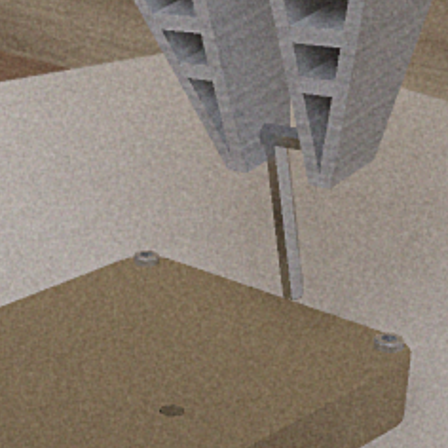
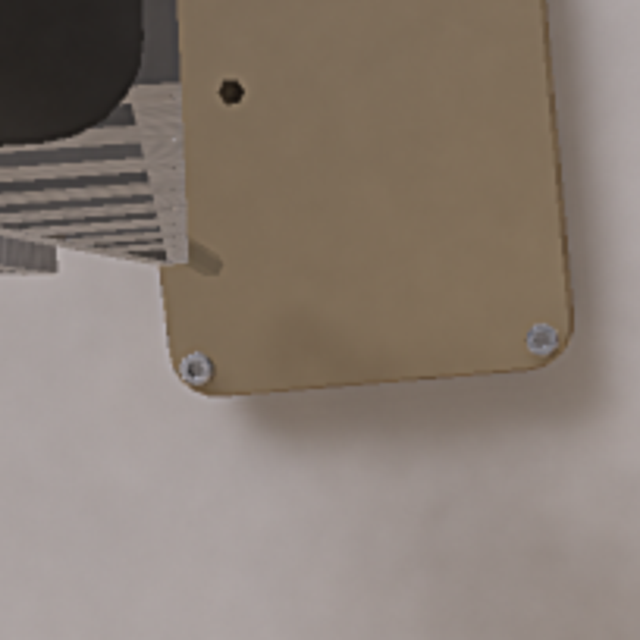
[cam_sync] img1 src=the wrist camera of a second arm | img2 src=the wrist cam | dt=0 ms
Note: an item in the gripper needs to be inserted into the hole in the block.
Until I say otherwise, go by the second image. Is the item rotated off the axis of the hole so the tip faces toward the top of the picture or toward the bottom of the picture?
down
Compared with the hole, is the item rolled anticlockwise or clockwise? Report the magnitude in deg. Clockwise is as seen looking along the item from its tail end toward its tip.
Hard to tell from this view: probably between 15 degrees clockwise and 16 degrees anticlockwise. A closer look or another angle would help.
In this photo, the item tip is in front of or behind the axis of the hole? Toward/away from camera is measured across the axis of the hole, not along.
in front
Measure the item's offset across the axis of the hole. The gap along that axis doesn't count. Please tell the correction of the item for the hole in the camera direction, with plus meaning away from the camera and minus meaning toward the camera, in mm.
+10.5 mm
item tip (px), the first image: (293, 295)
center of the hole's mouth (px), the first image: (172, 410)
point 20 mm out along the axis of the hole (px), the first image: (175, 307)
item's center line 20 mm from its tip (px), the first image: (282, 197)
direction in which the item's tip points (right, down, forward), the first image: [0.21, 0.84, 0.51]
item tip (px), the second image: (212, 265)
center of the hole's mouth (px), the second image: (231, 92)
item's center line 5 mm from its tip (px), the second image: (200, 258)
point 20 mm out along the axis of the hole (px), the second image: (179, 63)
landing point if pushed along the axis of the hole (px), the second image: (242, 268)
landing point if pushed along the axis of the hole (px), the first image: (289, 358)
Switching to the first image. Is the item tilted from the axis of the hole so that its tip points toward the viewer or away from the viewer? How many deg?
6 degrees away
